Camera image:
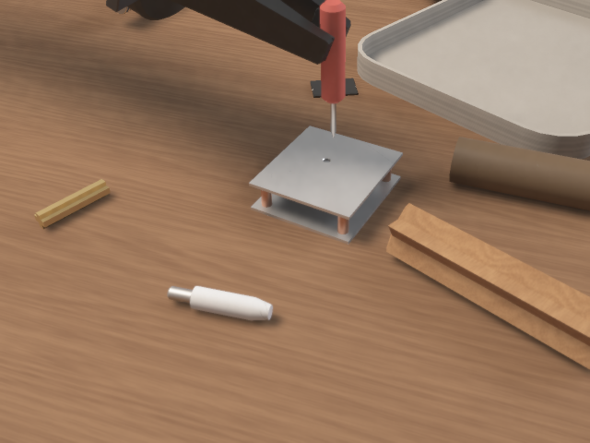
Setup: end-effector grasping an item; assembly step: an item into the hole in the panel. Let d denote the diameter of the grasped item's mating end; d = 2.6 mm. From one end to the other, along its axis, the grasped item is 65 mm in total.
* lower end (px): (333, 137)
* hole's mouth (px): (326, 160)
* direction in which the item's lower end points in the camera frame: [0.04, 0.77, 0.64]
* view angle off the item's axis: 57°
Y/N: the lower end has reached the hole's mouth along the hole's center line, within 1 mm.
no
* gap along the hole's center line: 13 mm
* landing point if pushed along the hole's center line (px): (333, 161)
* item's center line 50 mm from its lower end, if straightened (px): (334, 35)
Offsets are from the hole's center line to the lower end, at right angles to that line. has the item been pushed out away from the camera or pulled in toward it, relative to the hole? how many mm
pulled in toward the camera, 1 mm
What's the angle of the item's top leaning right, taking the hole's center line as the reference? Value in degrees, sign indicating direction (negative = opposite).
-1
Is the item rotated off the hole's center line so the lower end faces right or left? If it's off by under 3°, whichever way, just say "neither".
neither
